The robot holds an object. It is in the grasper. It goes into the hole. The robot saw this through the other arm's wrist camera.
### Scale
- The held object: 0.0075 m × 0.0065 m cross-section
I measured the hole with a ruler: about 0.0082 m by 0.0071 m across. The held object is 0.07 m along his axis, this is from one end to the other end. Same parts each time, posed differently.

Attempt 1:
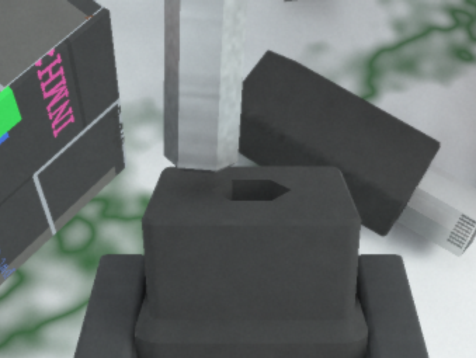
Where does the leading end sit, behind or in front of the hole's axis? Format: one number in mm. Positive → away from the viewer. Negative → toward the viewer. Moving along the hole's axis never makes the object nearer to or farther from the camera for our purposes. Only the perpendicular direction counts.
1
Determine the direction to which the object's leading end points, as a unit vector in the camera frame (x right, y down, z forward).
[-0.07, 0.85, 0.53]

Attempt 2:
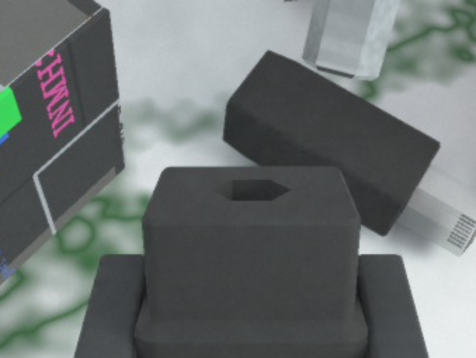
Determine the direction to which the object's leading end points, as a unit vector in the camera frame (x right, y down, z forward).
[-0.21, 0.86, 0.46]

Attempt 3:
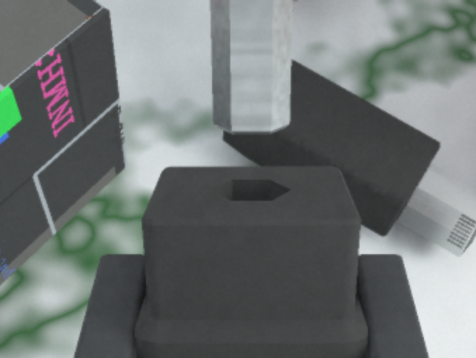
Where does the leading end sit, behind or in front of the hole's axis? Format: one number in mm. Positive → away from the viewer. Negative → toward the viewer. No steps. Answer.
0
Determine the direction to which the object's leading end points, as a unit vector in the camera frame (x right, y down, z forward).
[0.00, 0.88, 0.48]
